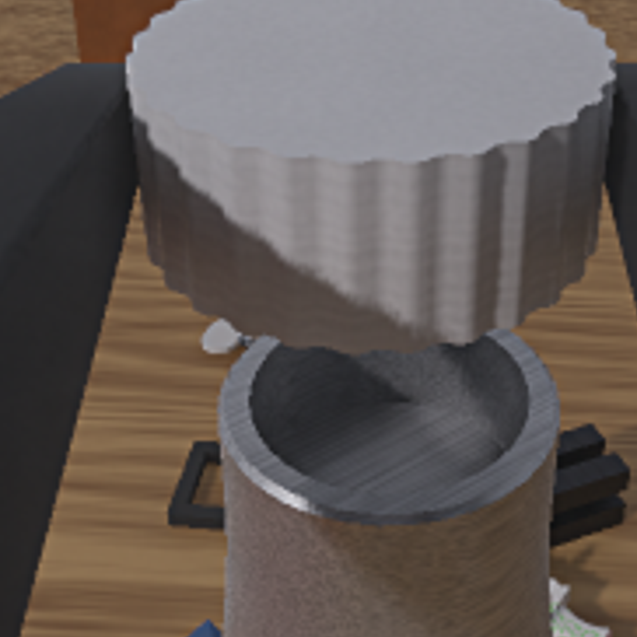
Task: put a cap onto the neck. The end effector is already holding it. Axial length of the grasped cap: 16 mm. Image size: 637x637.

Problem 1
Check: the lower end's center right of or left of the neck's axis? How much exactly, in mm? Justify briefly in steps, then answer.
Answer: Lower end at [373, 213], neck at [389, 391]
Gap along the axis ≈ 22.1 mm
Pushed straight on, it lands at [373, 410]
Its miss has a component of 16.5 px left
Scale that way ≈ 10.35 px/mm
Offset = 16.5 / 10.35 = 1.6 mm
Final answer: 1.6 mm left
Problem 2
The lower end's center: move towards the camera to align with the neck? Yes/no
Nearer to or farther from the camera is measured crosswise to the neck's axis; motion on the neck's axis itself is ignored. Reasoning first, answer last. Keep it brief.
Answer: Lower end at [373, 213], neck at [389, 391]
Gap along the axis ≈ 22.1 mm
Pushed straight on, it lands at [373, 410]
Its miss has a component of 18.9 px towards the camera
Scale that way ≈ 6.88 px/mm
Offset = 18.9 / 6.88 = 2.7 mm
Final answer: no
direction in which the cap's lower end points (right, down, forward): [-0.02, 0.88, 0.47]
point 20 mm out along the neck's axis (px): [391, 217]
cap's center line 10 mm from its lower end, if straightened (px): [373, 110]
